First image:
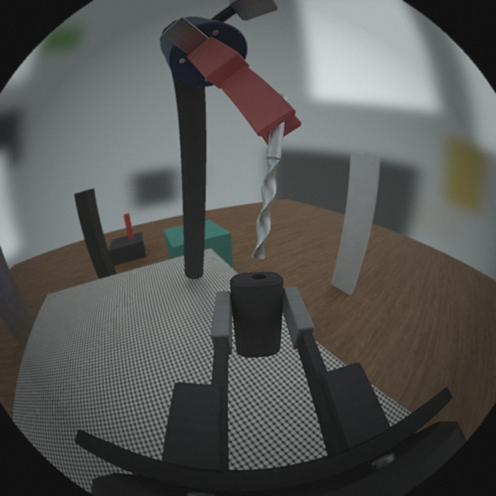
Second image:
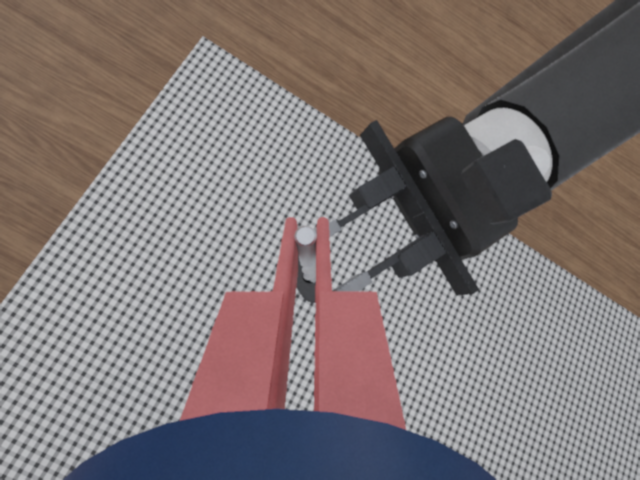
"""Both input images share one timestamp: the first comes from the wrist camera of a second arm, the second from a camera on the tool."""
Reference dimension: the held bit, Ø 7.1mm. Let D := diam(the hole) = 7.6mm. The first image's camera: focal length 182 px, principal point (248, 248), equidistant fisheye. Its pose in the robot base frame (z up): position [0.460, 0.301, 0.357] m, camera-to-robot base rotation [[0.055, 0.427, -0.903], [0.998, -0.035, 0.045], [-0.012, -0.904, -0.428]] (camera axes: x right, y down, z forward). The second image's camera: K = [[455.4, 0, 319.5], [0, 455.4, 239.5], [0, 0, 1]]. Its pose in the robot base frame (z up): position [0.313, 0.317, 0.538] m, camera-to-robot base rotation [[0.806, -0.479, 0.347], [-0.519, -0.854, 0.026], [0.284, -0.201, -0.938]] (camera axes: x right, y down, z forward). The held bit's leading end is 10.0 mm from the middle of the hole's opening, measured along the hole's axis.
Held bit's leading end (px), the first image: (258, 257)
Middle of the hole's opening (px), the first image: (258, 276)
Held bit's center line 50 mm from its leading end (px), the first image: (273, 157)
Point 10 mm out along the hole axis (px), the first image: (258, 257)
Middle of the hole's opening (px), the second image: (309, 276)
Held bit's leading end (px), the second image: (310, 276)
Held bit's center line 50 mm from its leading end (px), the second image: (308, 258)
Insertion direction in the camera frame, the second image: [-0.08, 0.06, 0.99]
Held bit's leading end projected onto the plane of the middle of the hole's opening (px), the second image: (309, 276)
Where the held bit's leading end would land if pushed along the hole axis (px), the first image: (258, 276)
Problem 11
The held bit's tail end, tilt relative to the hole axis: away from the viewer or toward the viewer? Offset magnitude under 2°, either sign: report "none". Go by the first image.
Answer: none
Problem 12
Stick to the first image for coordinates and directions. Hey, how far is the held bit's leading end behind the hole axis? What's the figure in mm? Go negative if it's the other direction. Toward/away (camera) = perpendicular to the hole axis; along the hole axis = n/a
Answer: 0.0
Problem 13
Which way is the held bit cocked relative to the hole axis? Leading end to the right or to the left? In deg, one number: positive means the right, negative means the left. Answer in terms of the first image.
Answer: -11
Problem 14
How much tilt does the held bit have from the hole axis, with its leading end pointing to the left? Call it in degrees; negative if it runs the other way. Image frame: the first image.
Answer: 11
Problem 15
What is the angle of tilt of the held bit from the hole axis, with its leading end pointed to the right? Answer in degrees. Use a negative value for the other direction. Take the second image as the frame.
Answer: 5
